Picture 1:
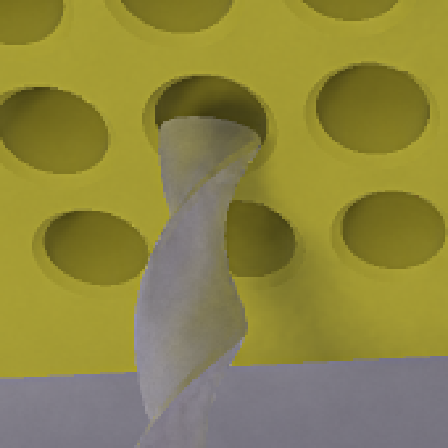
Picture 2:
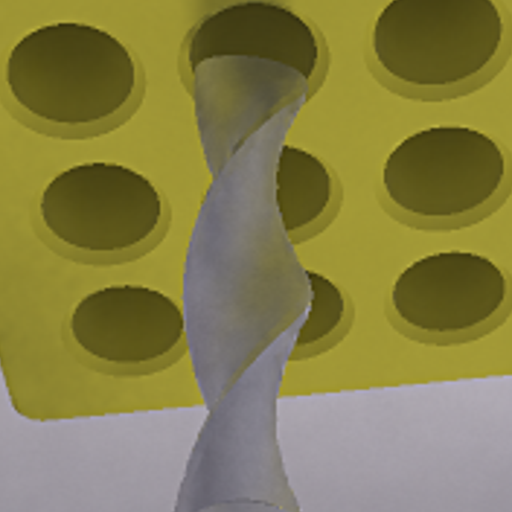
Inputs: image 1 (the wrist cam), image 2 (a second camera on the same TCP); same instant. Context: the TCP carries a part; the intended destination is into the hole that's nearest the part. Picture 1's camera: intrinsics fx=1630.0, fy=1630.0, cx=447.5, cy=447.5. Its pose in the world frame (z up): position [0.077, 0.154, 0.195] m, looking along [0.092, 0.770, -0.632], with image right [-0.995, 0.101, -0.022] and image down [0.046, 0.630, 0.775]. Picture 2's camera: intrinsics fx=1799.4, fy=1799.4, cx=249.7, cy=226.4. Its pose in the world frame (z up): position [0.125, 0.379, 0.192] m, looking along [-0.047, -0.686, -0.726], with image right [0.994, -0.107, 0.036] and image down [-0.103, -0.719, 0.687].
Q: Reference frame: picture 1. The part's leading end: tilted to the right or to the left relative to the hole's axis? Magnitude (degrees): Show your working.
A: Leading end at (210, 135)
30 mm back along its center line: (190, 333)
If it were straight, that would be at (176, 332)
The difference has a component of 14.2 px to the right
At about 10.22 px/mm, that's 14.2 / 10.22 = 1.4 mm
Its back end leans asin(1.4 / 30) = 3° that way, so its leading end points to the left
Final answer: 3° left
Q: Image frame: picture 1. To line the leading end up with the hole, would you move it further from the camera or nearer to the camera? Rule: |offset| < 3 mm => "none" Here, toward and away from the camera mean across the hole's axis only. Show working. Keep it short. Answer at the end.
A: Picture 1: leading end at (210, 135), hole at (210, 128)
Picture 2: leading end at (251, 76), hole at (253, 62)
Let g be the gap along the axis, d the offset away from picture 1's camera, and s the offset to the right in picture 1
s ≈ 0.2 mm
In picture 1 it looks 0.7 mm out along the axis: 0.65 g + 0.76 d = 0.7
In picture 2 it looks 1.4 mm out along the axis: 0.62 g - 0.75 d - 0.22 s = 1.4
Solving: g = 1.7 mm, d = -0.5 mm
Final answer: none
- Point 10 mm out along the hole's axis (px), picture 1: (199, 188)
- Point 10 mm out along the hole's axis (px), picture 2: (257, 127)
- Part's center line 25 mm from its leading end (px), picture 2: (248, 254)
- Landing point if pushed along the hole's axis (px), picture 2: (250, 66)
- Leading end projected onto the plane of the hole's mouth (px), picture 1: (212, 125)
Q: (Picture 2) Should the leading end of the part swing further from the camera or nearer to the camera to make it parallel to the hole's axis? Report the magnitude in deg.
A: 0°
